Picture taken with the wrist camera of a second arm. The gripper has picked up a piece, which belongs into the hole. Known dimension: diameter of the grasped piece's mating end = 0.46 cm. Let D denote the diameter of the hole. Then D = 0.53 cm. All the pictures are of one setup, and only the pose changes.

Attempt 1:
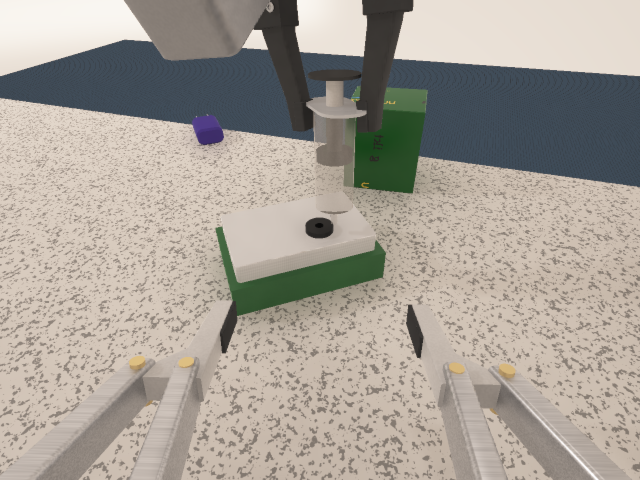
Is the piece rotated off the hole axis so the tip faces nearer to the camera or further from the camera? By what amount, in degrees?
Nearer, 7°
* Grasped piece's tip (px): (334, 222)
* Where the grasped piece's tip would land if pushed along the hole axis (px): (334, 227)

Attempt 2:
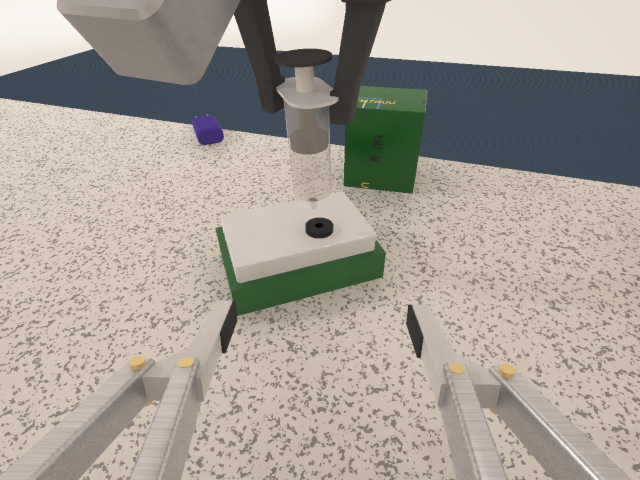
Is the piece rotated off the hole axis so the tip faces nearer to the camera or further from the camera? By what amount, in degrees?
Further, 1°
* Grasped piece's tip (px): (313, 207)
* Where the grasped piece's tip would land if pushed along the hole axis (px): (314, 225)

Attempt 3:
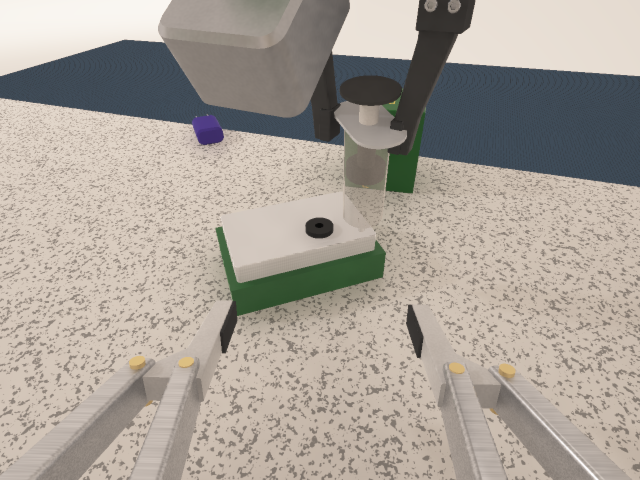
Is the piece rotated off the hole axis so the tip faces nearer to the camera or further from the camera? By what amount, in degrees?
Further, 7°
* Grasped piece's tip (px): (361, 229)
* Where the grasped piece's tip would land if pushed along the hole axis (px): (361, 236)
